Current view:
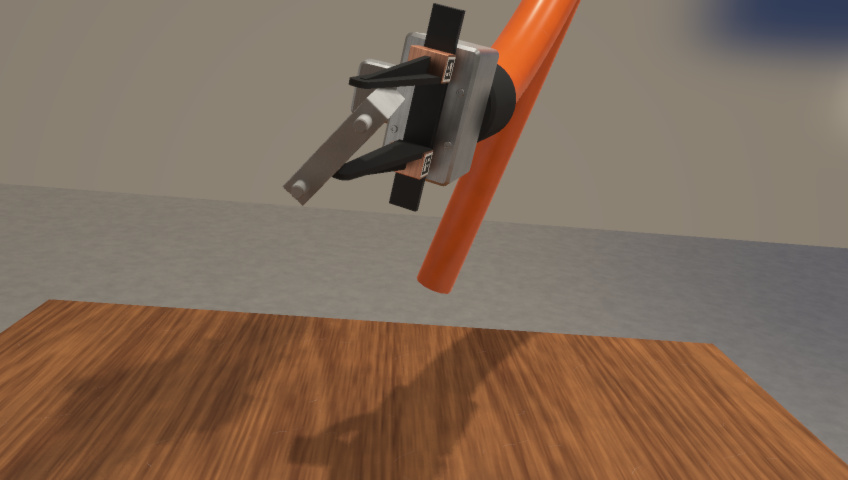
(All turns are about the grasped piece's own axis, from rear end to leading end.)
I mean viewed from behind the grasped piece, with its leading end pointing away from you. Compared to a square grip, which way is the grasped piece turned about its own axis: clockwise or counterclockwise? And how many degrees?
counterclockwise, 32°
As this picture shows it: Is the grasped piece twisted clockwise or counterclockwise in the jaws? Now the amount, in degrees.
clockwise, 32°
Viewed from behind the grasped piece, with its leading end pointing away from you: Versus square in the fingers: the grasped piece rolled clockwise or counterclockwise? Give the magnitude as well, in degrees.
counterclockwise, 32°
